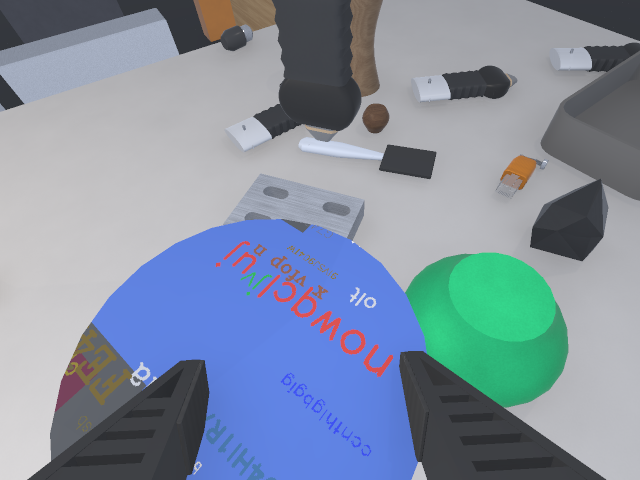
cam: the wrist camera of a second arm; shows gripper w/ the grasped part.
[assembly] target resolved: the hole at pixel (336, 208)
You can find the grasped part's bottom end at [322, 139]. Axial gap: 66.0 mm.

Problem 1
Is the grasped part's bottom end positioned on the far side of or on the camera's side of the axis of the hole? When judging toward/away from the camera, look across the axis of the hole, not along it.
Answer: camera's side
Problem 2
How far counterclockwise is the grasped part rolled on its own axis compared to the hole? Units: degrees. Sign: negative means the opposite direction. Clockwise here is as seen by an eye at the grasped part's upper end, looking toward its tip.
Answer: 0
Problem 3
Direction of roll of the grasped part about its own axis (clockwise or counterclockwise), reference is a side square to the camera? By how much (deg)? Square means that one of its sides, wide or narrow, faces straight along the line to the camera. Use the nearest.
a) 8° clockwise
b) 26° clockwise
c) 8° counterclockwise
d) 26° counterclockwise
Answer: b
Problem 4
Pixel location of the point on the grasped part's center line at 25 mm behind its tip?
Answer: [319, 93]
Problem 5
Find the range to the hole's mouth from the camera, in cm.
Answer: 23.8 cm
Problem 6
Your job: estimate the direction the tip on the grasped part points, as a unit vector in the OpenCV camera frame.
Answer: [0.07, 0.60, 0.80]
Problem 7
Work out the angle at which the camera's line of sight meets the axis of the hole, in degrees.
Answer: 42
